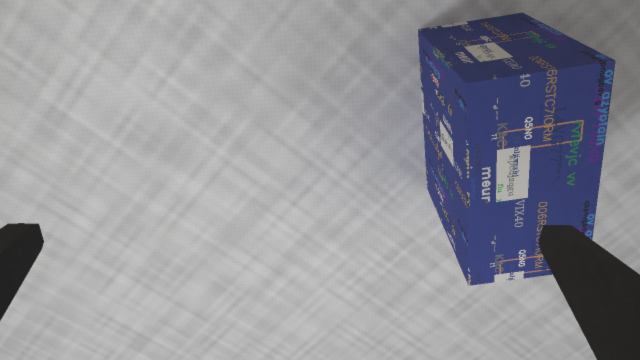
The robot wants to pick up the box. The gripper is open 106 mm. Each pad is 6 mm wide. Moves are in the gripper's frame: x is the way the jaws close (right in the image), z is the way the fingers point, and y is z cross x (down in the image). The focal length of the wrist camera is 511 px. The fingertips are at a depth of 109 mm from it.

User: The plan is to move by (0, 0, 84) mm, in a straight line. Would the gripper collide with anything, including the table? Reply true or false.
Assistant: true
